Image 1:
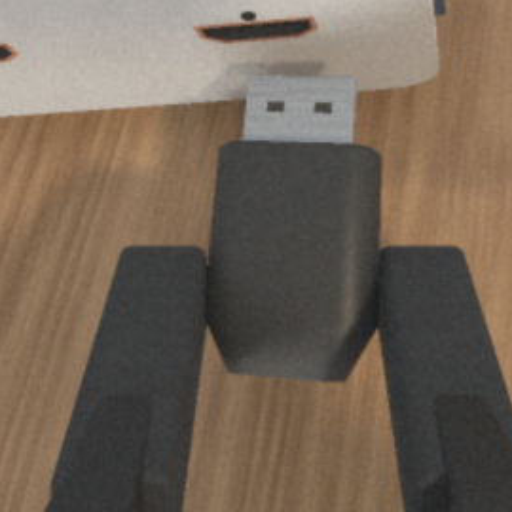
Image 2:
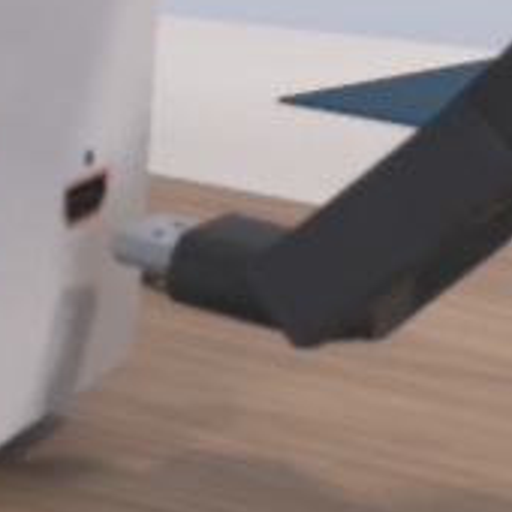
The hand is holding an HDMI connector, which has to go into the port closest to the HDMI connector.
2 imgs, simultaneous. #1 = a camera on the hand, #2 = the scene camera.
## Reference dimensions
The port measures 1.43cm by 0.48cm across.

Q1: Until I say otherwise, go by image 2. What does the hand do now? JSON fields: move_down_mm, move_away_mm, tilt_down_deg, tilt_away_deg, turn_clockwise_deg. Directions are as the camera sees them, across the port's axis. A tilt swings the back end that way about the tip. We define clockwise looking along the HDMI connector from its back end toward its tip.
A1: {"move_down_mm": -4.0, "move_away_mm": -6.2, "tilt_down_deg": -6, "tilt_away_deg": 4, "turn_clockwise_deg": 0}
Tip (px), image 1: [304, 79]
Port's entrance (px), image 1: [257, 31]
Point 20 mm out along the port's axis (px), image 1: [255, 186]
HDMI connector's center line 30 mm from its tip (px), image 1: [289, 329]
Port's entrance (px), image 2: [85, 198]
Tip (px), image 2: [135, 238]
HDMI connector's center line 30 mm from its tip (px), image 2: [356, 297]
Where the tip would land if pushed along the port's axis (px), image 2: [97, 232]
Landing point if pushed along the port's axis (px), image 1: [303, 43]
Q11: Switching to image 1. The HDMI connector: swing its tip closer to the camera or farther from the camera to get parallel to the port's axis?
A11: Farther
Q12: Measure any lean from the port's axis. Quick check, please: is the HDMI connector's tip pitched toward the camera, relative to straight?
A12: Yes
